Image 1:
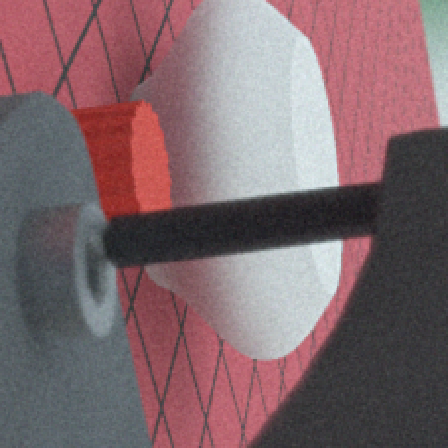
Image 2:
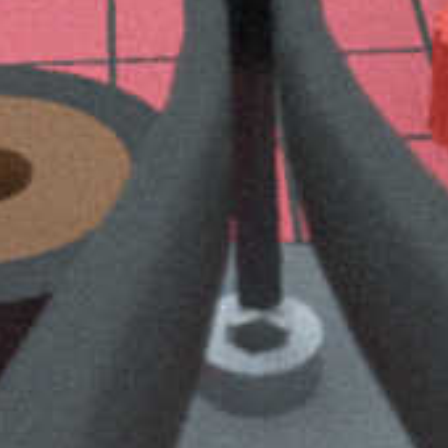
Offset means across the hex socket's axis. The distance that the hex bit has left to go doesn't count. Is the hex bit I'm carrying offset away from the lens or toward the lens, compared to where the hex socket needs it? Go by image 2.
It's offset away from the lens.
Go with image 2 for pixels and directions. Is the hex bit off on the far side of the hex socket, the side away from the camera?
Yes
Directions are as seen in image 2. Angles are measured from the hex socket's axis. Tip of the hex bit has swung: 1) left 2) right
2
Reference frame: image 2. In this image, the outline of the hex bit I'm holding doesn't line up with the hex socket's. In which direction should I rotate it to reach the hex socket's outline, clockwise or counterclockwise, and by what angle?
Clockwise, 11°.
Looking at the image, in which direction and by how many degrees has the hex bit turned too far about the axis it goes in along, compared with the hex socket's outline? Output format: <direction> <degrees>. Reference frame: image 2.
counterclockwise 11
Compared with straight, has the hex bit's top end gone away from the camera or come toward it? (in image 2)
Toward
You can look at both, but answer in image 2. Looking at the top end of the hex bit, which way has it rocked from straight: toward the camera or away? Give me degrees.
Toward the camera, 3°
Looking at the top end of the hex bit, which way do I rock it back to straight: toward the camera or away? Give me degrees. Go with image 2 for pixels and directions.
Away from the camera, 3°
